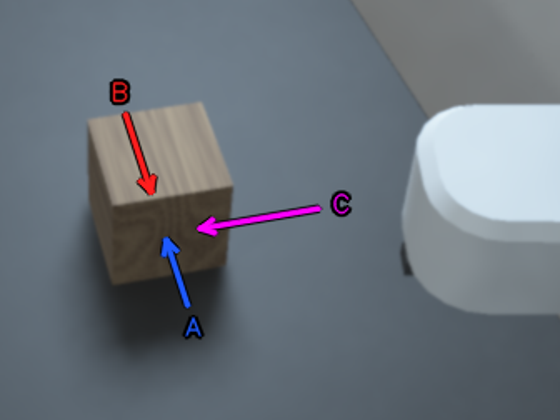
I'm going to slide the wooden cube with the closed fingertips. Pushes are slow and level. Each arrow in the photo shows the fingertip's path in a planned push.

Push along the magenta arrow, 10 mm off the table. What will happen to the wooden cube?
It slides, and turns clockwise by about 15° (seen from above).
